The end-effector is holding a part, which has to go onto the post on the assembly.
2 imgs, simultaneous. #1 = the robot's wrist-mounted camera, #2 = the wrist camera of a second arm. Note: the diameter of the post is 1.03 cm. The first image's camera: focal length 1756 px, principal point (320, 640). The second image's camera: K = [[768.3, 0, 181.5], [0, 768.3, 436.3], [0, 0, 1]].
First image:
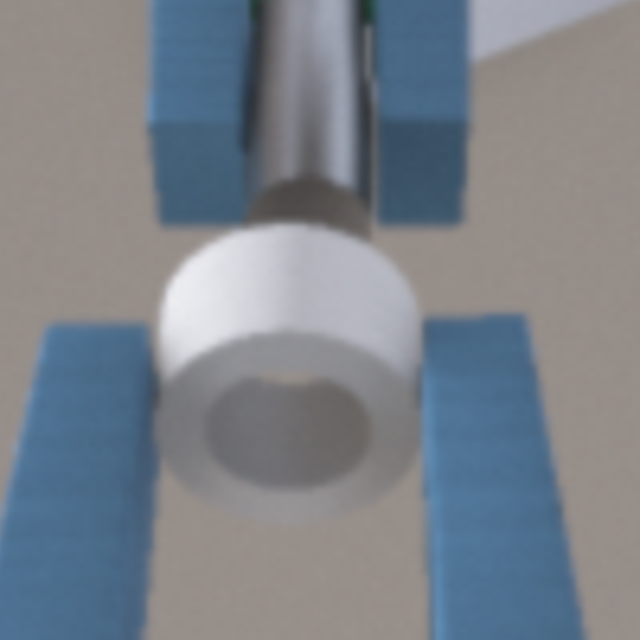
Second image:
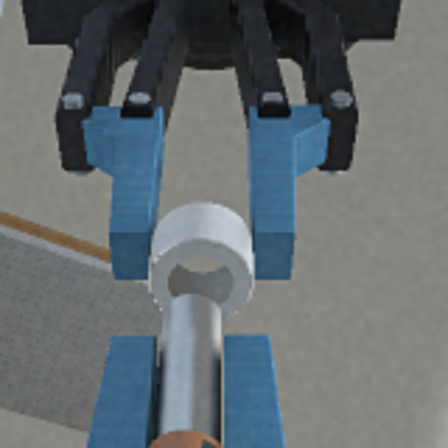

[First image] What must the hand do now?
Move the part 1 mm to the right and 1 mm toward the viewer. Then guide it straight on.

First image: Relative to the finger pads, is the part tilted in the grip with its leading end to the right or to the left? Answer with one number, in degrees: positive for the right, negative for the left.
0.0
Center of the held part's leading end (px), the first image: (290, 324)
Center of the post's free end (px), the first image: (308, 229)
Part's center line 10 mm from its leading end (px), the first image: (288, 416)
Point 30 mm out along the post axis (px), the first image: (304, 505)
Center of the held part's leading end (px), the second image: (200, 284)
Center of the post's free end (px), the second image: (192, 317)
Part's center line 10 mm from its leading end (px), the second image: (201, 251)
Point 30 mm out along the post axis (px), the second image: (196, 220)
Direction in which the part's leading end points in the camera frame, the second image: [-0.04, 0.75, -0.66]
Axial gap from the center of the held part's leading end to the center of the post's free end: 10 mm
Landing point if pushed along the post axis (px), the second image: (199, 320)
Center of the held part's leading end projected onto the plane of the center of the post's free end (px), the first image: (292, 237)

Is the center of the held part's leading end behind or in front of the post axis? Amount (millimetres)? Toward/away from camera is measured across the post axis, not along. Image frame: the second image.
Behind, 1 mm
